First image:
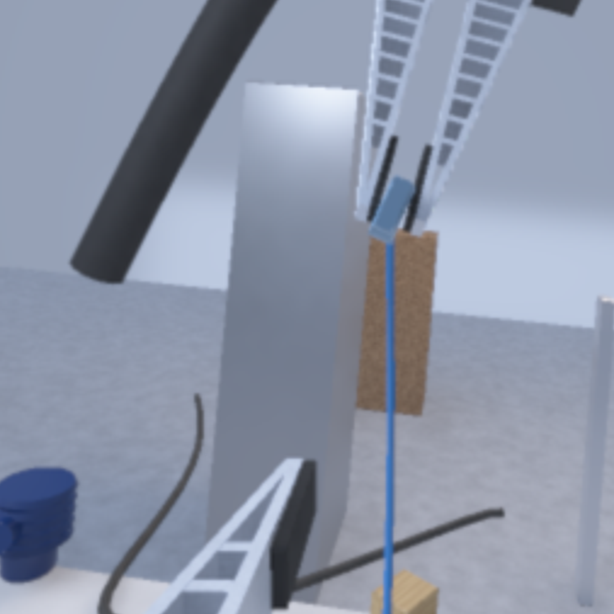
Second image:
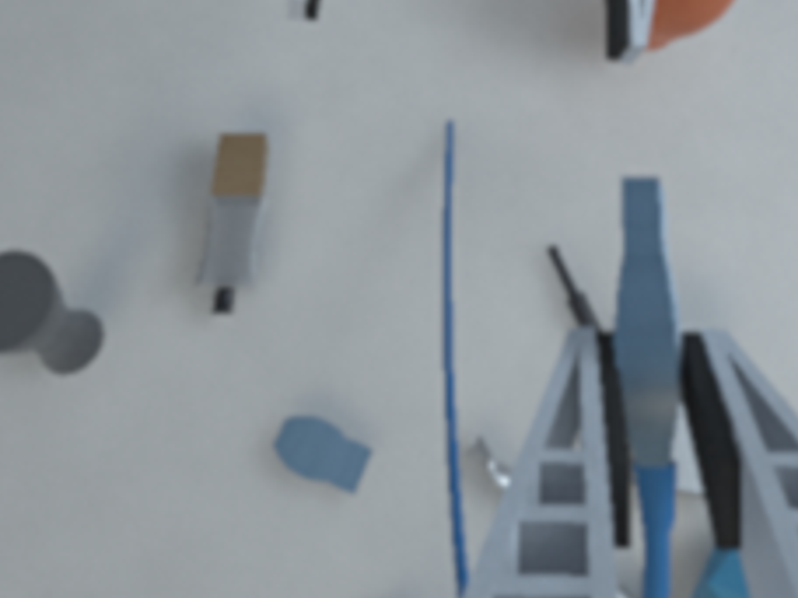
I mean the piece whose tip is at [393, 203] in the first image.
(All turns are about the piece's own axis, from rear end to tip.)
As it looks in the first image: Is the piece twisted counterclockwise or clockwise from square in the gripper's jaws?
Clockwise
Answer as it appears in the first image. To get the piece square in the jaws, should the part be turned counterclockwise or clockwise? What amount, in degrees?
9 degrees counterclockwise
